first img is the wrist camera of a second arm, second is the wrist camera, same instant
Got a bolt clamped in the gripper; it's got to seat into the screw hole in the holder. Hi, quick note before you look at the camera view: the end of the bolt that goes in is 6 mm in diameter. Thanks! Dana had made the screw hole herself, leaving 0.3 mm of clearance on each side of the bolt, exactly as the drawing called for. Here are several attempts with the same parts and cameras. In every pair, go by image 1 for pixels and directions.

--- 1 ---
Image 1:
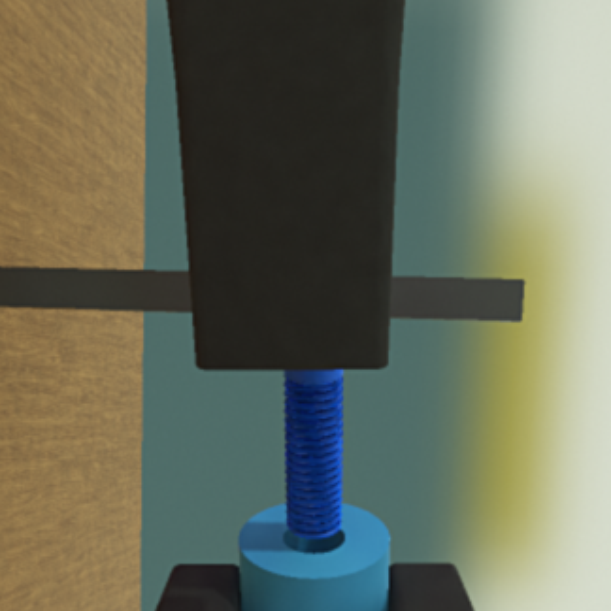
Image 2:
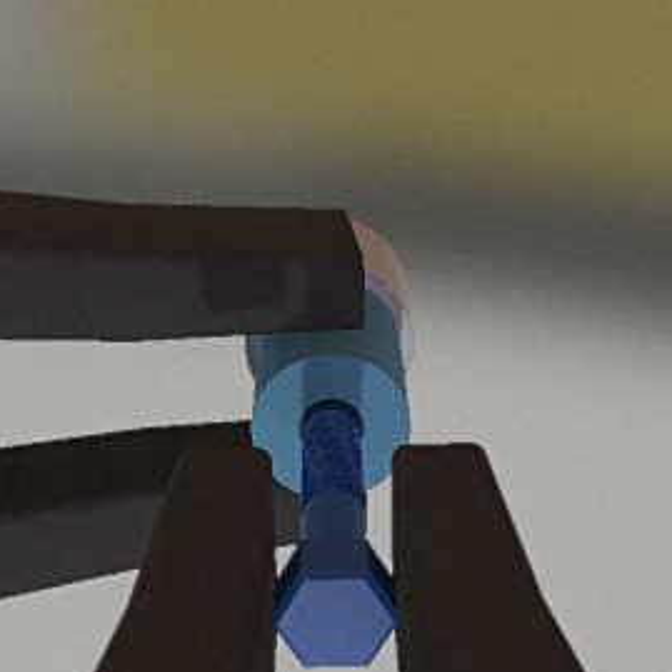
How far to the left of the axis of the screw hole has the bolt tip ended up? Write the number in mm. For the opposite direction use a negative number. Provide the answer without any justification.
0.0

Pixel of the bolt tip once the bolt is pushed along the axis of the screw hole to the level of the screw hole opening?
(314, 537)

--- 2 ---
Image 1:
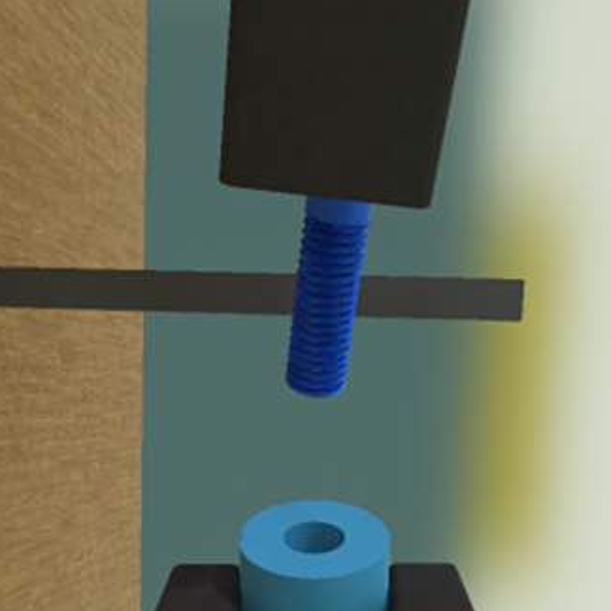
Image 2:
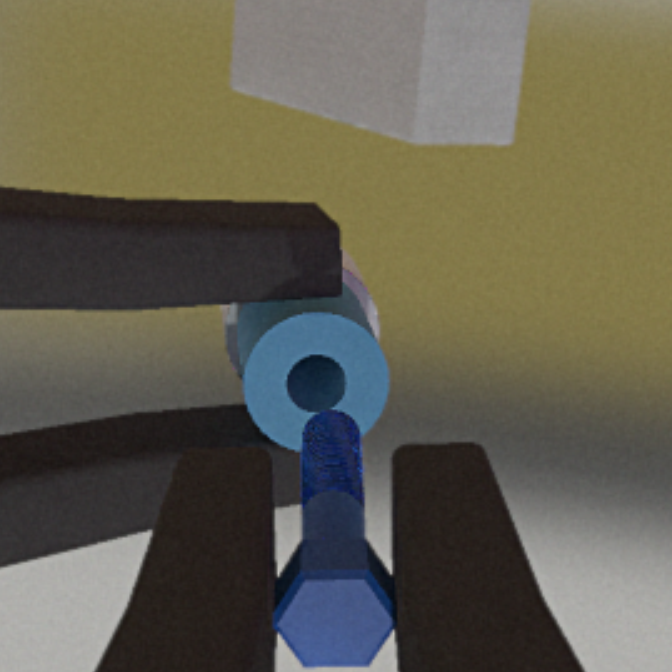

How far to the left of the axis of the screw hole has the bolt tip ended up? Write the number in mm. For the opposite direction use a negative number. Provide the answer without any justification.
-0.1

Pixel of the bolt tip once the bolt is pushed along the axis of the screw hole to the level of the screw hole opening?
(314, 537)

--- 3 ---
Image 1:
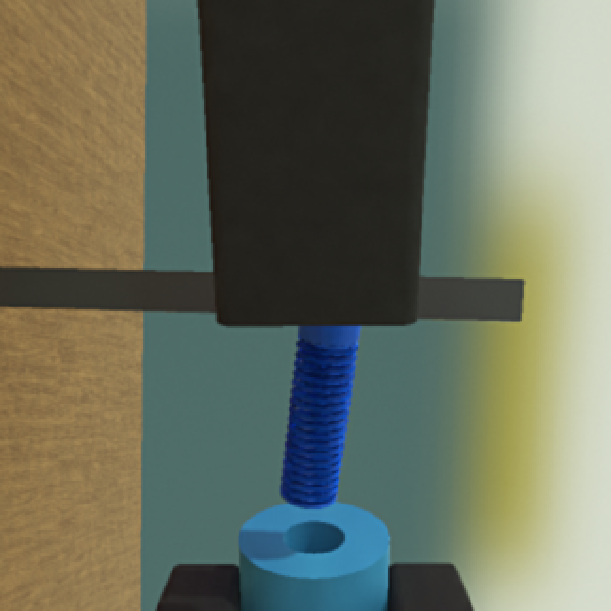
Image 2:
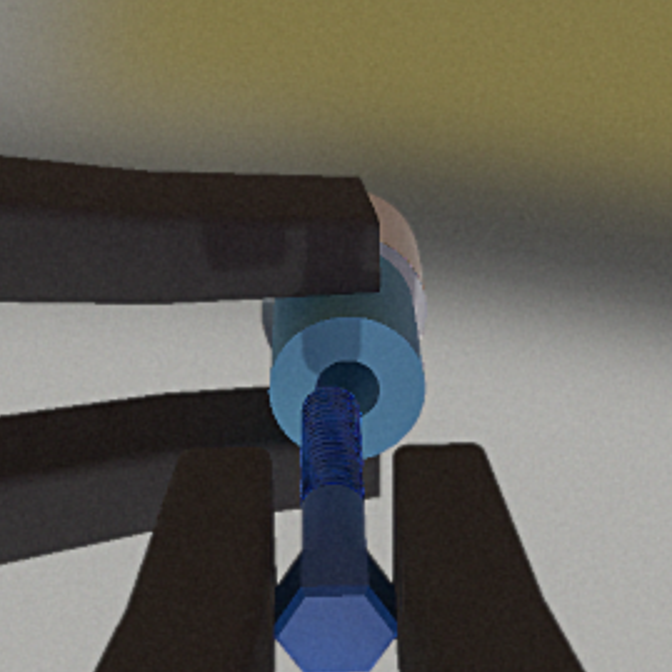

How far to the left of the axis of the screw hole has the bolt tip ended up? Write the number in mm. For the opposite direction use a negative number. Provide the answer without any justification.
0.6

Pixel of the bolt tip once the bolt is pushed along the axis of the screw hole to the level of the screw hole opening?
(308, 546)
